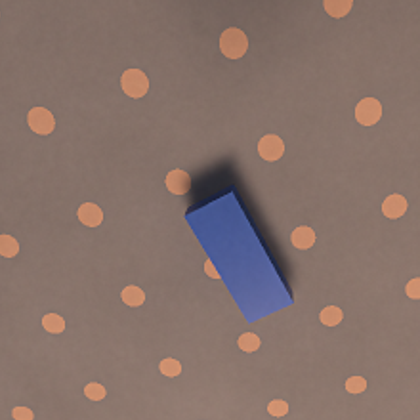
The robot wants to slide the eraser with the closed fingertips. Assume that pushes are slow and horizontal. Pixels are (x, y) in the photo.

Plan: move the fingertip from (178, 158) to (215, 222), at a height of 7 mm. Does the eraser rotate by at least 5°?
No
